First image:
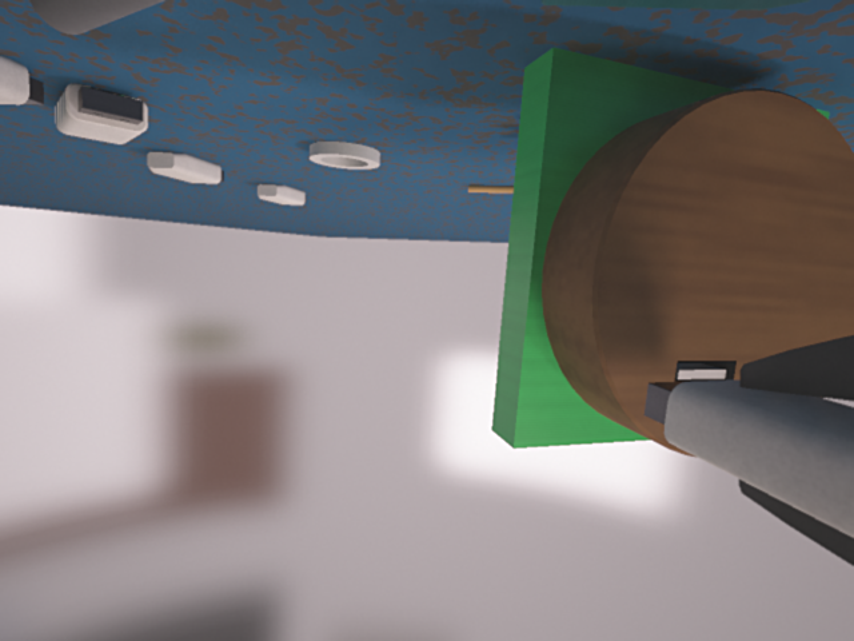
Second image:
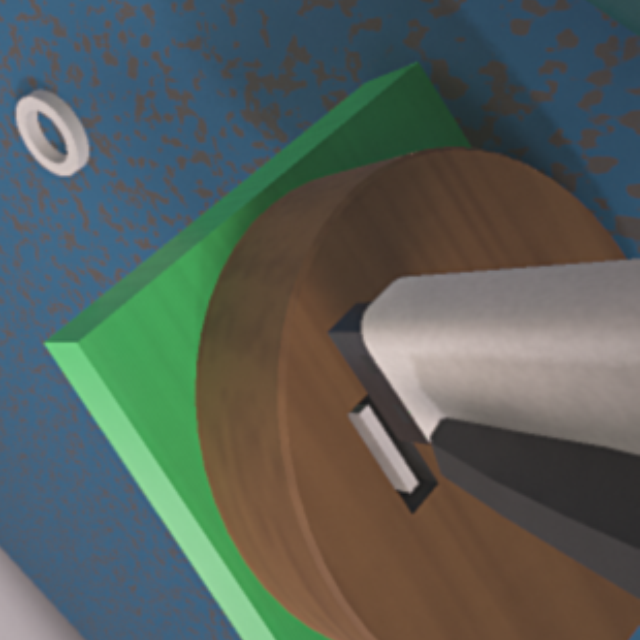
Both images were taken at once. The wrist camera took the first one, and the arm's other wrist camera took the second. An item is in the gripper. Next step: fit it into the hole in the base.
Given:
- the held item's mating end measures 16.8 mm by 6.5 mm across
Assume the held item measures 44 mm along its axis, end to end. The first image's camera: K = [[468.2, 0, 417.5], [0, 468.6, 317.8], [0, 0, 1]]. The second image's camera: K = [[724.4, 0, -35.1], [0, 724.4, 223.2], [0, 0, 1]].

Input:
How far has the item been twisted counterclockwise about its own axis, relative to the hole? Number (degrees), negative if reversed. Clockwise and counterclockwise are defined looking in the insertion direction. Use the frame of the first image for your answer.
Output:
1
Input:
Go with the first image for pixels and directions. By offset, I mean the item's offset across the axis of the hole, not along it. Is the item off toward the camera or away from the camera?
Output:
toward the camera
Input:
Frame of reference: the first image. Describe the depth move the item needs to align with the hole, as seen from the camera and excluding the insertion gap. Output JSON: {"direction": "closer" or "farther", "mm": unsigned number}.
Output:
{"direction": "farther", "mm": 14}
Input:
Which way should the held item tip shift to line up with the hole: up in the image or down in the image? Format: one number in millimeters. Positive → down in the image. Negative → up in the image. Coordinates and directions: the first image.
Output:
-6
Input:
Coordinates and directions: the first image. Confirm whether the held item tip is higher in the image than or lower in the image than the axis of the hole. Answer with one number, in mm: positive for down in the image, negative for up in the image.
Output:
6
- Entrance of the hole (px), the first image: (705, 375)
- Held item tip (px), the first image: (680, 397)
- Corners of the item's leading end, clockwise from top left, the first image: (647, 382), (716, 379), (711, 411), (642, 415)
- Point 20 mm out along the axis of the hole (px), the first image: (802, 403)
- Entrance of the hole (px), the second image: (394, 449)
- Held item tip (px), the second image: (377, 370)
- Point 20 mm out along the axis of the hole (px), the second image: (546, 475)
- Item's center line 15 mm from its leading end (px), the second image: (493, 378)
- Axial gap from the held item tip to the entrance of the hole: 8 mm
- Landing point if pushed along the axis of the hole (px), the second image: (326, 368)
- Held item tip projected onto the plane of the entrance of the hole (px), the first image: (648, 385)
